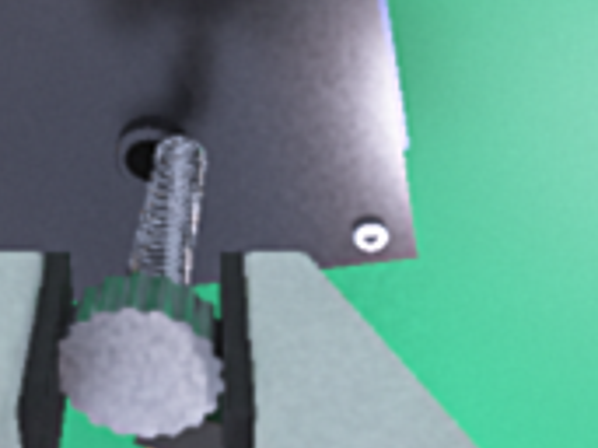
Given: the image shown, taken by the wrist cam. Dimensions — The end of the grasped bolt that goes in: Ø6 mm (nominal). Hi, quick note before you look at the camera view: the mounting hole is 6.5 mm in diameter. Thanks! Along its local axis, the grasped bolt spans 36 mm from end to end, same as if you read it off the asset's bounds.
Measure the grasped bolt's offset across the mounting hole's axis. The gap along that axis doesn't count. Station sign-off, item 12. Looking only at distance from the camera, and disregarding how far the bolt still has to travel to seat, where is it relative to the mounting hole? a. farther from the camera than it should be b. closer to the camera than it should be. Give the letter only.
b
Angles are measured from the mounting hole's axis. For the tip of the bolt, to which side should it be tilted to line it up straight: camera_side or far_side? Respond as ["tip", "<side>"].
["tip", "camera_side"]
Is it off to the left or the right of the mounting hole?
right
